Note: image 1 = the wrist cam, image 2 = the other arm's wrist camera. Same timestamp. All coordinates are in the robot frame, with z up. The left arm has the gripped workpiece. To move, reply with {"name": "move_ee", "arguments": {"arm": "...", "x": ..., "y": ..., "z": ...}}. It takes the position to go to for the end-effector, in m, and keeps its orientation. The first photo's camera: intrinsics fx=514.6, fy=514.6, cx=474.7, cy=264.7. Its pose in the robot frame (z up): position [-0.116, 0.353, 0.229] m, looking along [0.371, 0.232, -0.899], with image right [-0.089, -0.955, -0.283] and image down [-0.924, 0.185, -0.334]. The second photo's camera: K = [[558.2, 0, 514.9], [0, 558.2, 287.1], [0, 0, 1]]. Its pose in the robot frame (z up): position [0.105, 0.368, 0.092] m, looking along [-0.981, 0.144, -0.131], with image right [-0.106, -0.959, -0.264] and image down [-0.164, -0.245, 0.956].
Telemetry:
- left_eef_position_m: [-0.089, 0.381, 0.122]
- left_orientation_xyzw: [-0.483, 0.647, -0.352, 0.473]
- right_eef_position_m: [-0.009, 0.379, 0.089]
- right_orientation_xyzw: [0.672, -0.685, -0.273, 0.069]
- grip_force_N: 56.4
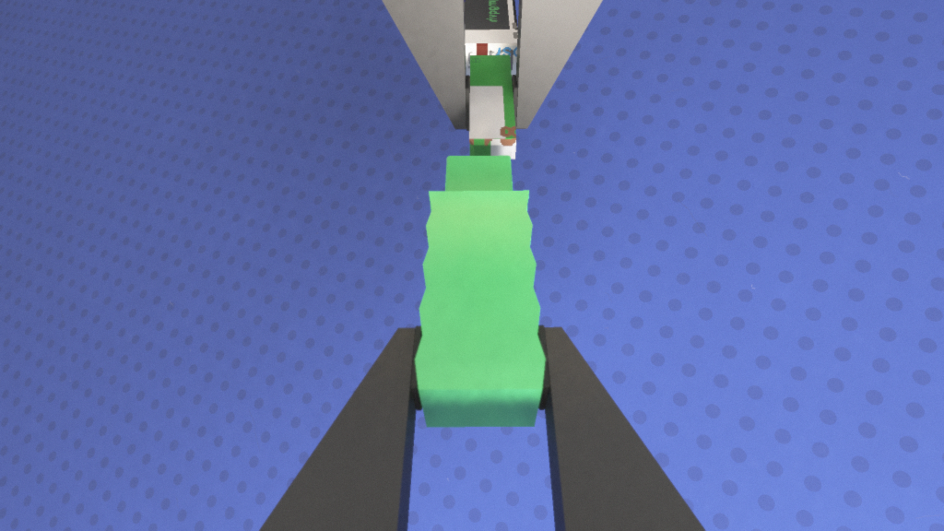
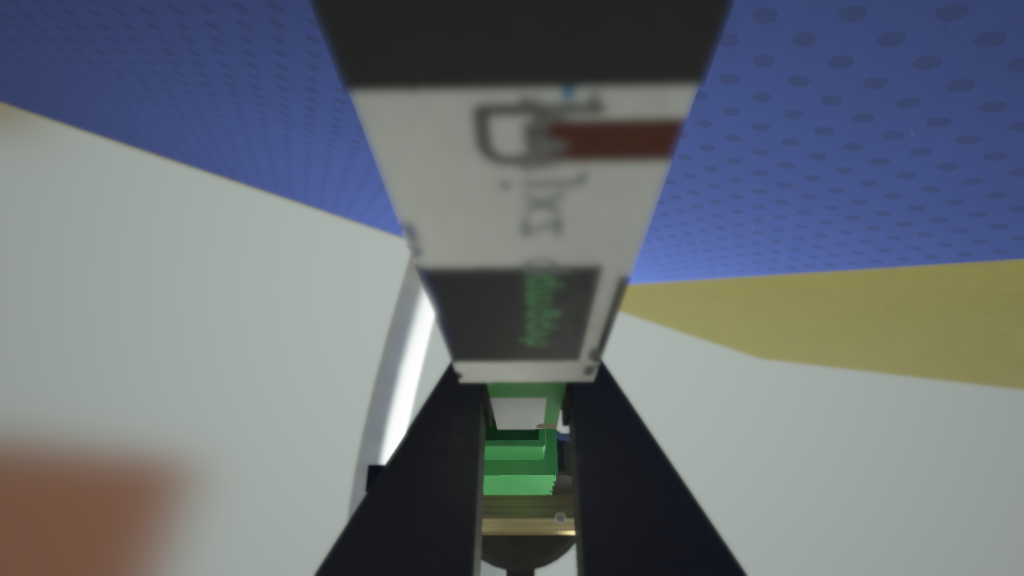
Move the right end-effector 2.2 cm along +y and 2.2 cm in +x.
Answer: {"name": "move_ee", "arguments": {"arm": "right", "x": 0.013, "y": 0.401, "z": 0.089}}
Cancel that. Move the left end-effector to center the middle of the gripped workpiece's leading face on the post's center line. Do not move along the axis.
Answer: {"name": "move_ee", "arguments": {"arm": "left", "x": -0.089, "y": 0.377, "z": 0.121}}
